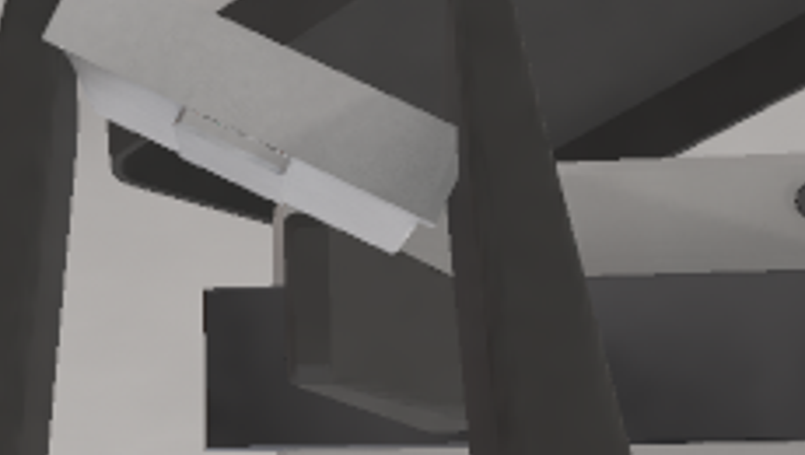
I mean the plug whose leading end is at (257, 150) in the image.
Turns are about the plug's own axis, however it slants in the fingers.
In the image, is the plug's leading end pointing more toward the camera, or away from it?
away
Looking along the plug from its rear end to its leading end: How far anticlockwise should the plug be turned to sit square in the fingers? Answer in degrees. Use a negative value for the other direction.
25
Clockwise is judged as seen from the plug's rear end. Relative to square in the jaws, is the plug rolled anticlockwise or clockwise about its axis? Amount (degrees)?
25° clockwise
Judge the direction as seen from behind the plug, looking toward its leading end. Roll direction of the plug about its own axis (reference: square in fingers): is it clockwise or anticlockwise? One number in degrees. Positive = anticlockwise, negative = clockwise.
-25
